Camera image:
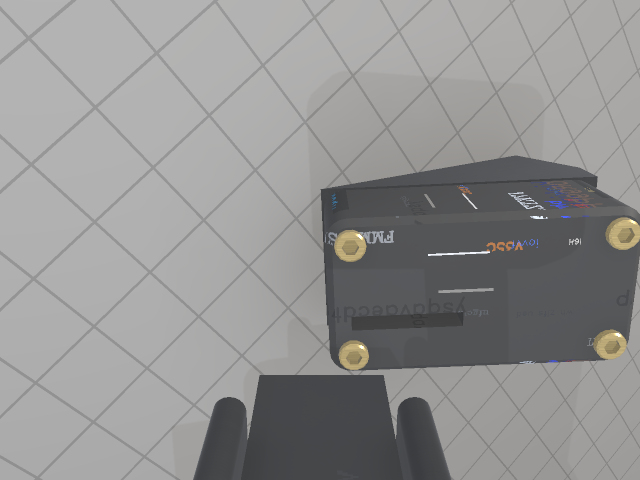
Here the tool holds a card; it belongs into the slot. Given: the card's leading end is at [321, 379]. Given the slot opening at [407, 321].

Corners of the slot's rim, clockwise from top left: [351, 316], [463, 312], [463, 325], [351, 330]
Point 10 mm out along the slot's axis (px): [413, 342]
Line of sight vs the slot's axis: 28°
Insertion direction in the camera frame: [0.00, -0.32, 0.95]
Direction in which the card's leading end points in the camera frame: [0.00, -0.32, 0.95]
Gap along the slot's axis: 22 mm
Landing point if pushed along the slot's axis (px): [321, 327]
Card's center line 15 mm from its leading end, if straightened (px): [321, 426]
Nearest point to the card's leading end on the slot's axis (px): [422, 371]
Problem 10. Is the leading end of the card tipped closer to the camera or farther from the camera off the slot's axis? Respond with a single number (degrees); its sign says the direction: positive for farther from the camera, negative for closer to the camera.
0
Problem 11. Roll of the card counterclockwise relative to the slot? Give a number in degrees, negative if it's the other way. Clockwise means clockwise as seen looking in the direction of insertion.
-3
